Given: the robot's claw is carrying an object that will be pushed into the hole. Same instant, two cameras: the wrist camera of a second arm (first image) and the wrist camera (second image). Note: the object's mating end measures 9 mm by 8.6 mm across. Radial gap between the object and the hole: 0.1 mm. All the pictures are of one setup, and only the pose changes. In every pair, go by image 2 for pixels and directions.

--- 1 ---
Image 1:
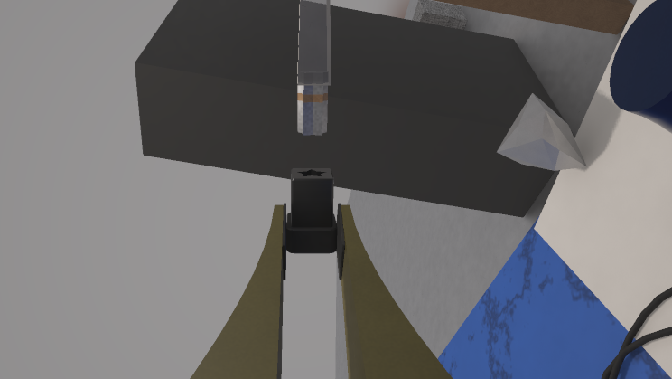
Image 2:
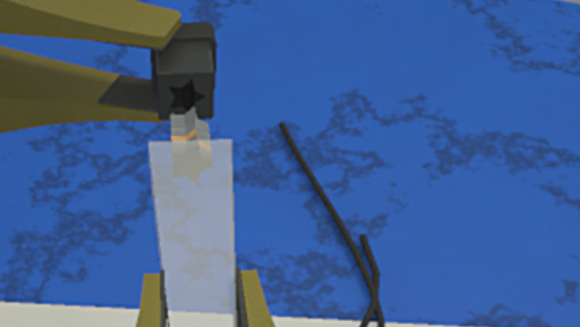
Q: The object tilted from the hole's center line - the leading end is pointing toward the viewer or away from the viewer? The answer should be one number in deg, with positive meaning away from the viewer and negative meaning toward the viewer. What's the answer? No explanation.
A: 0

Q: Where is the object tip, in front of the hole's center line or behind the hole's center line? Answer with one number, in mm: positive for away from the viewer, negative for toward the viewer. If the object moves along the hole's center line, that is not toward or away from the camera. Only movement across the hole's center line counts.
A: 0.0
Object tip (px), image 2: x=187, y=124
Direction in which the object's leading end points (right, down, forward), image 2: [-0.02, -0.68, 0.74]

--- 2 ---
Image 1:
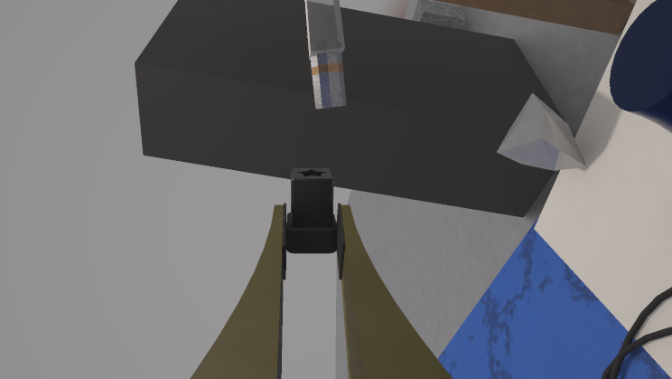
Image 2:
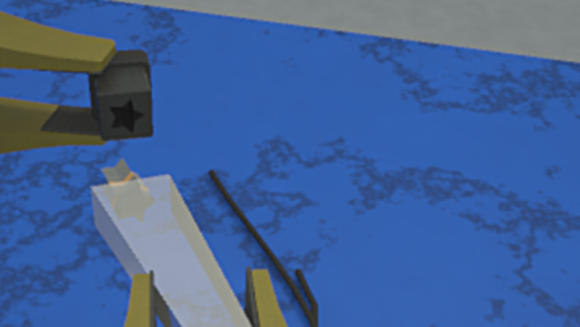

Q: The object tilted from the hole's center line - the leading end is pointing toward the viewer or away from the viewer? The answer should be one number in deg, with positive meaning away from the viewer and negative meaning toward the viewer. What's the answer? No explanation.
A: 6

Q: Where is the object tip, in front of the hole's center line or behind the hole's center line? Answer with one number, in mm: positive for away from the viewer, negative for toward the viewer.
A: 4.9
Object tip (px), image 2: x=117, y=176
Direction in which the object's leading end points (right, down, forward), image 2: [-0.27, -0.49, 0.83]

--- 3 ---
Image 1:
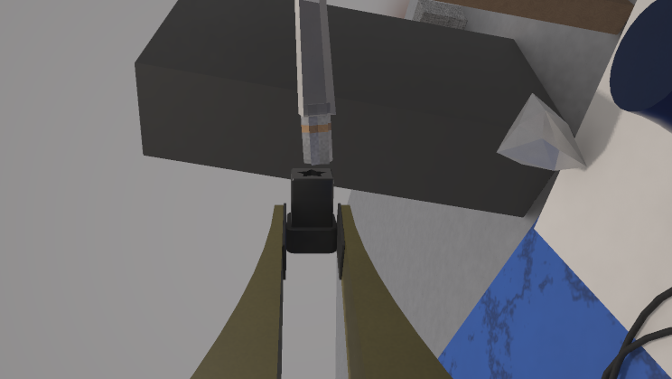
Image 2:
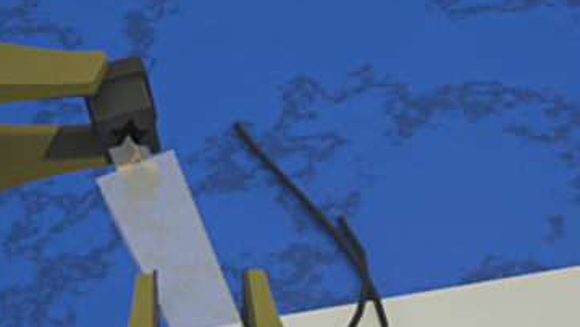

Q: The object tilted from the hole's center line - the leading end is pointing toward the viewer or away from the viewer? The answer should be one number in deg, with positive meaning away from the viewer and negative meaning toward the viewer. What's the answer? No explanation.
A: 4

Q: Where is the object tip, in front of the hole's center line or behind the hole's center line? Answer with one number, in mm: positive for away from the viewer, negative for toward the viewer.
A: 2.1
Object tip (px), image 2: x=127, y=153
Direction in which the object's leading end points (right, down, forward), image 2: [-0.23, -0.57, 0.79]

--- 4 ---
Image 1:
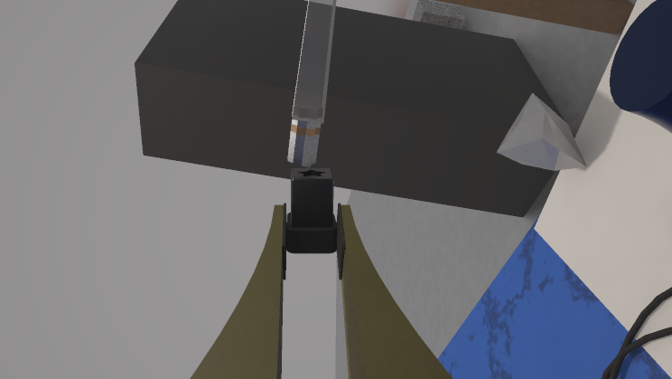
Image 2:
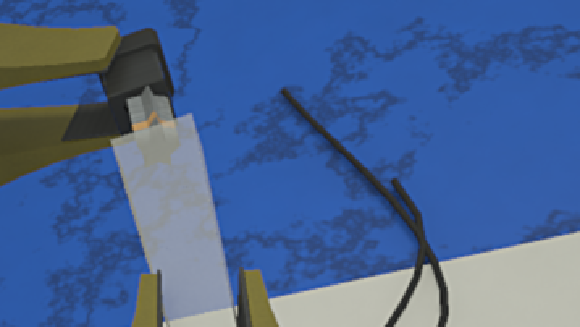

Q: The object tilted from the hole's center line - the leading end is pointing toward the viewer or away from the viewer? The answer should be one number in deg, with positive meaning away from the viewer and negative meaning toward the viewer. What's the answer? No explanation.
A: -7

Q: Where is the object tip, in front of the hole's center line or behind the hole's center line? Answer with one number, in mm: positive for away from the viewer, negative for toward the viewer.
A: -3.4
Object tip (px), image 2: x=146, y=103
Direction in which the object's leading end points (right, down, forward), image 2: [-0.16, -0.74, 0.65]

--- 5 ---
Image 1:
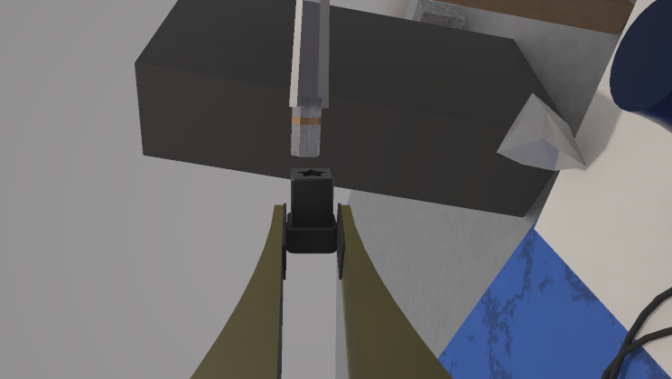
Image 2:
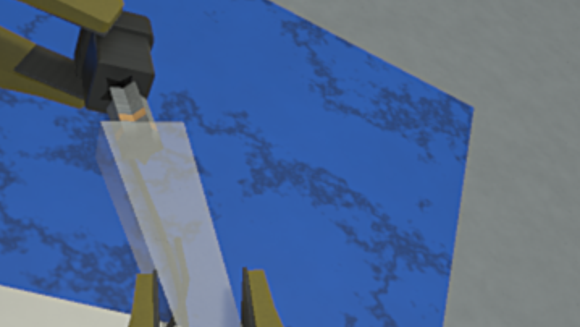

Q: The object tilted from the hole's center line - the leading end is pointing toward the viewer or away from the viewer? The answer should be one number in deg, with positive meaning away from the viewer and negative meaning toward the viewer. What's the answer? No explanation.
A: -5

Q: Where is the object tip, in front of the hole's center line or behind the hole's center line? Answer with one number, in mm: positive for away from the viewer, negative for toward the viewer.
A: -1.7
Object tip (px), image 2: x=125, y=98
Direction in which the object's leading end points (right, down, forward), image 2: [-0.23, -0.75, 0.62]

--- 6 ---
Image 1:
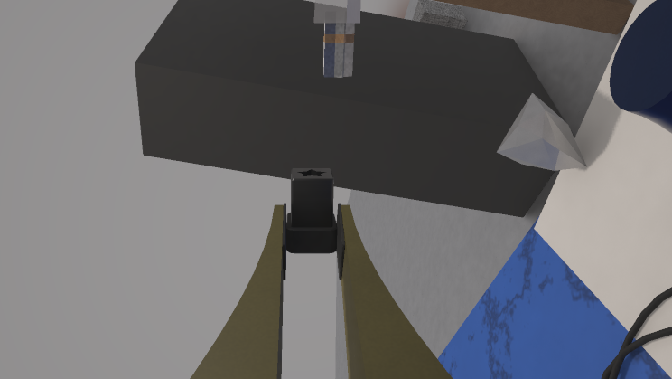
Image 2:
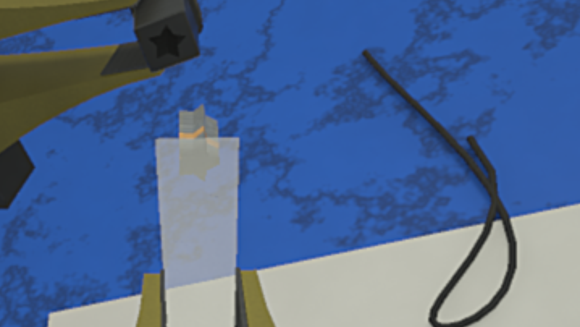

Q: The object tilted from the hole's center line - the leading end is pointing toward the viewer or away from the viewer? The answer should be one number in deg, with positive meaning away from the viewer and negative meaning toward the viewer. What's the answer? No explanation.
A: -1

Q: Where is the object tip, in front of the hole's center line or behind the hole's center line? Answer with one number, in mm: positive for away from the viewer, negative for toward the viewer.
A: 5.7
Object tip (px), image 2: x=196, y=120
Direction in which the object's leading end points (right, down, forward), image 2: [0.01, -0.69, 0.73]
